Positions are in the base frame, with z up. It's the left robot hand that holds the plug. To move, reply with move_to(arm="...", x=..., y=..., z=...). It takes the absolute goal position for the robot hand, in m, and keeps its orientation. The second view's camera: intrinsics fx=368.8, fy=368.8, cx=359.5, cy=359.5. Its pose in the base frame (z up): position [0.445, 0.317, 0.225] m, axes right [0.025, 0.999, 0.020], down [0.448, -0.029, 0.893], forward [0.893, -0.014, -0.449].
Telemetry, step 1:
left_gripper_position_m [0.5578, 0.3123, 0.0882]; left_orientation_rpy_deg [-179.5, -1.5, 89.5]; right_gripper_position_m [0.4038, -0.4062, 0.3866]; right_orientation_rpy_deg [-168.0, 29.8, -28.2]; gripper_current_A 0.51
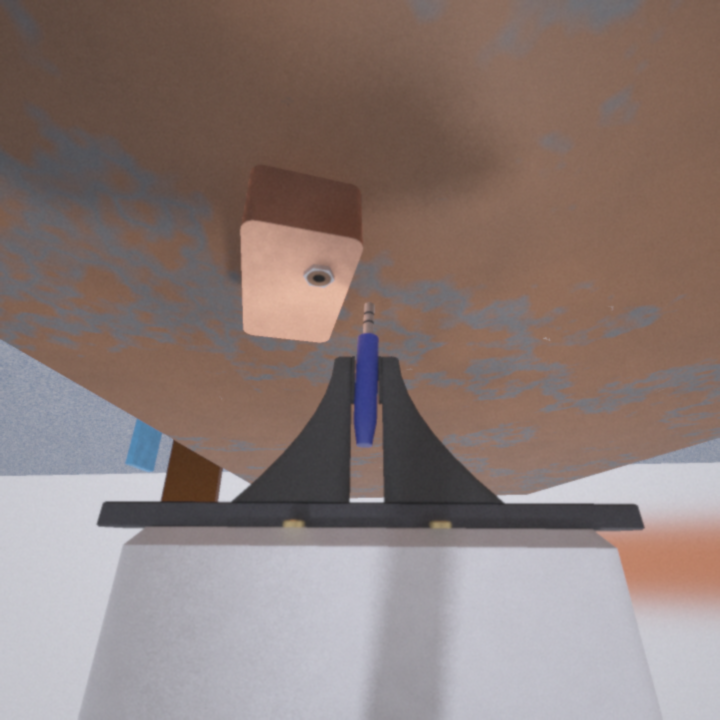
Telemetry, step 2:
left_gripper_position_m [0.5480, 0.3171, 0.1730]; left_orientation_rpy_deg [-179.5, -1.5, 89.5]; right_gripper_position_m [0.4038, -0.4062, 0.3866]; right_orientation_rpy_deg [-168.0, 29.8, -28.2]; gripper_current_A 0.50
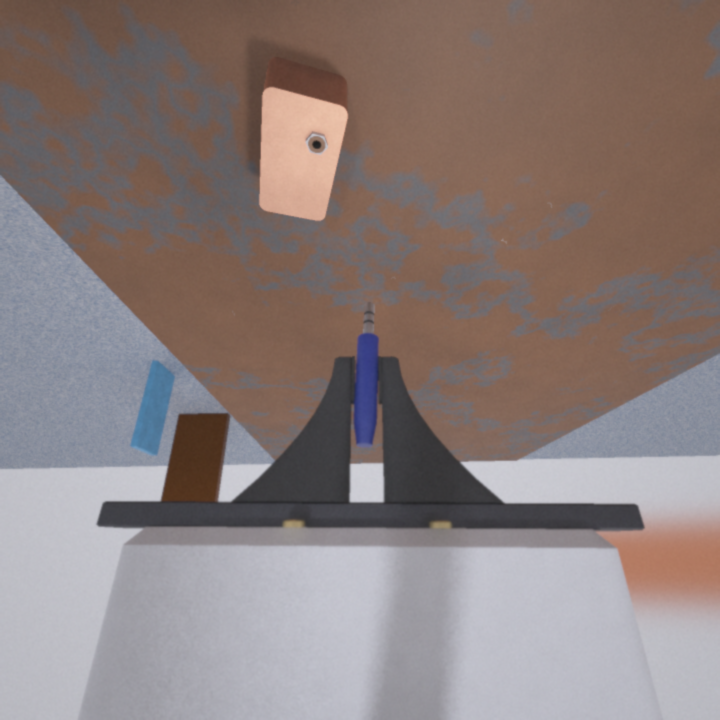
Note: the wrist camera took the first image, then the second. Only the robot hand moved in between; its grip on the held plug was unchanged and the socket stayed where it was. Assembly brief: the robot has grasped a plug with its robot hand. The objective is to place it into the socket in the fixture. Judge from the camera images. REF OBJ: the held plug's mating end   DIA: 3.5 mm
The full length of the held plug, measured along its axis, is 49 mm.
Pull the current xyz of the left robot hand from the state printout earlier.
[0.5480, 0.3171, 0.1730]
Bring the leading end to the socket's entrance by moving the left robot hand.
move_to(arm="left", x=0.5485, y=0.2960, z=0.0840)
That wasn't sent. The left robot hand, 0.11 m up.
move_to(arm="left", x=0.5480, y=0.3171, z=0.2830)
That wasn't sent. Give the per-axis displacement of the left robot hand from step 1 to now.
[-0.0098, 0.0048, 0.0848]
